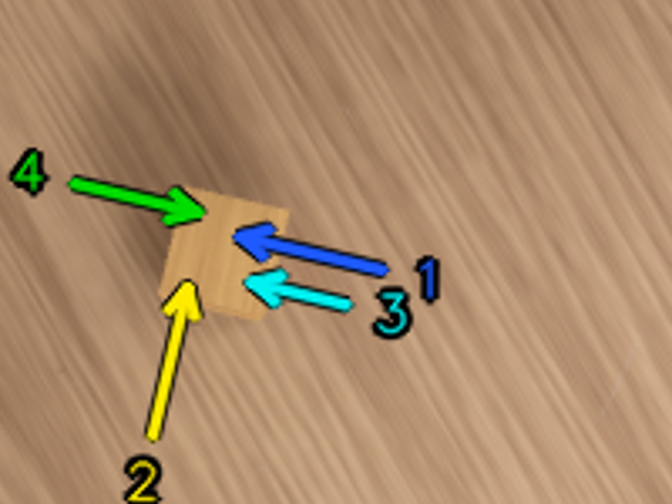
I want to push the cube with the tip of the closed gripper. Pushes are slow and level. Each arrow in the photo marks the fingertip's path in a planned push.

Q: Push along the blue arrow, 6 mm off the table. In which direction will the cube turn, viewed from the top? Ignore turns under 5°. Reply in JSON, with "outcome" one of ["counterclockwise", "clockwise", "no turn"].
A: {"outcome": "counterclockwise"}
